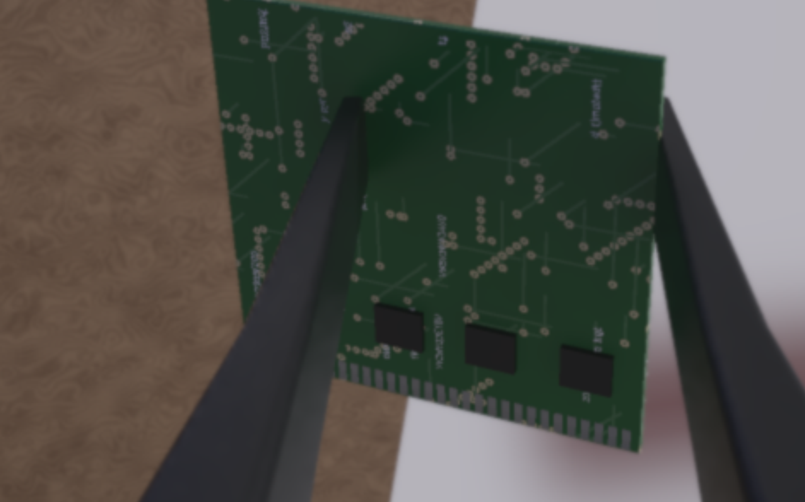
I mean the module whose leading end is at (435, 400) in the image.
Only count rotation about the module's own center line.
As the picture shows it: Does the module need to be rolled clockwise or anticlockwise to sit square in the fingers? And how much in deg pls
19° anticlockwise
